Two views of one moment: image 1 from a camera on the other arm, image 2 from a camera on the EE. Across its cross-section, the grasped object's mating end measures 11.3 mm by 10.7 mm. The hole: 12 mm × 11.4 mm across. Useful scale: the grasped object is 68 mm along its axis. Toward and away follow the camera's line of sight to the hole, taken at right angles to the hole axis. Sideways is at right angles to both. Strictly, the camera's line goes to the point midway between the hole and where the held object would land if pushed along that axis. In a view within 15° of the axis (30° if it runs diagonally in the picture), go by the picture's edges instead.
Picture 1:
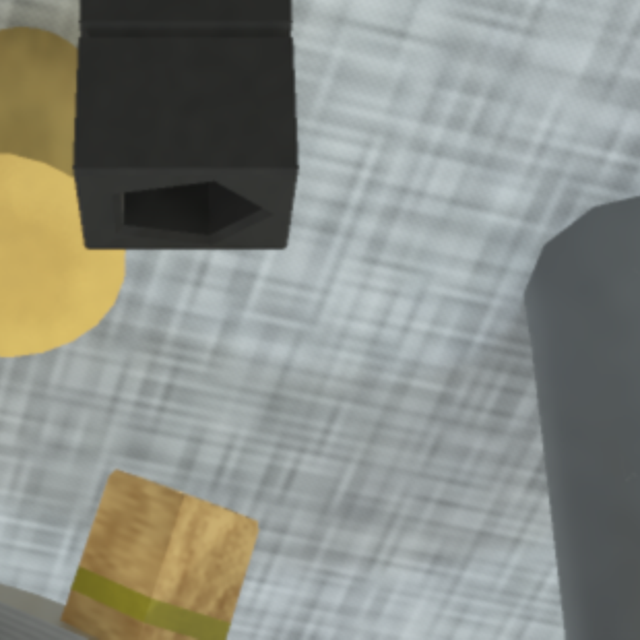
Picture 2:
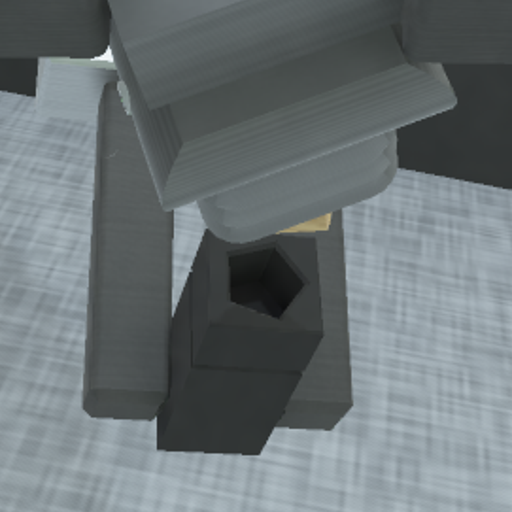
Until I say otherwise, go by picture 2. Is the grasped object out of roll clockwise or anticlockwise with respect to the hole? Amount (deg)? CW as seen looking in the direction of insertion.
17° anticlockwise

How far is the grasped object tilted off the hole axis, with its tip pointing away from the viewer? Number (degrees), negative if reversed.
20

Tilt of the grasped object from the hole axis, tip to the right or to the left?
right

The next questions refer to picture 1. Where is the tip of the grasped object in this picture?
[186, 494]

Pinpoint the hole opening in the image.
[185, 214]

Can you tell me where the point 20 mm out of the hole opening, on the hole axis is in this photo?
[185, 474]

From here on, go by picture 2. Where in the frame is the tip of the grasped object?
[300, 199]

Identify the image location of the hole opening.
[264, 279]

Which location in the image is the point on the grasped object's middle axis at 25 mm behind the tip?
[285, 127]

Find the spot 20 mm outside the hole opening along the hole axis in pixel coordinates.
[297, 204]

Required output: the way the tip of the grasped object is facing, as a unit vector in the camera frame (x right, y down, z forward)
[0.08, 0.48, 0.87]

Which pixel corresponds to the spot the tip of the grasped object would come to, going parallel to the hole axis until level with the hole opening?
[264, 279]

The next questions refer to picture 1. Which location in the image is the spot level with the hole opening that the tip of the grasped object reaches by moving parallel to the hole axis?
[186, 214]

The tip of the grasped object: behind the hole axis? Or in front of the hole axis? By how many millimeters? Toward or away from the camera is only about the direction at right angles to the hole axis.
0.0 mm
